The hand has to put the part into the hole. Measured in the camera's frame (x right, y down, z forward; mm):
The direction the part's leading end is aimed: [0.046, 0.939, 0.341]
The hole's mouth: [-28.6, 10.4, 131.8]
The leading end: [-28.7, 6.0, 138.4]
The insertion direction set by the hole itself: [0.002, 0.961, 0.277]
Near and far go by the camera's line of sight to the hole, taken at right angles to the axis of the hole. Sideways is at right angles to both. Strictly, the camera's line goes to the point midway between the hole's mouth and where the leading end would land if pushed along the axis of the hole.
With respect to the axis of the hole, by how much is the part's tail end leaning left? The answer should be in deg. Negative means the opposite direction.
3
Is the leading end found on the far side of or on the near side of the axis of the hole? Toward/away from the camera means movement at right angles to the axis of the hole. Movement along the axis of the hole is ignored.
far side
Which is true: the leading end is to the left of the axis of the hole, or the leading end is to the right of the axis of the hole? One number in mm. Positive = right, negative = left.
1.6
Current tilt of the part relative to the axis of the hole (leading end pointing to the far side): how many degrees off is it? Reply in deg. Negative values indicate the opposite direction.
3
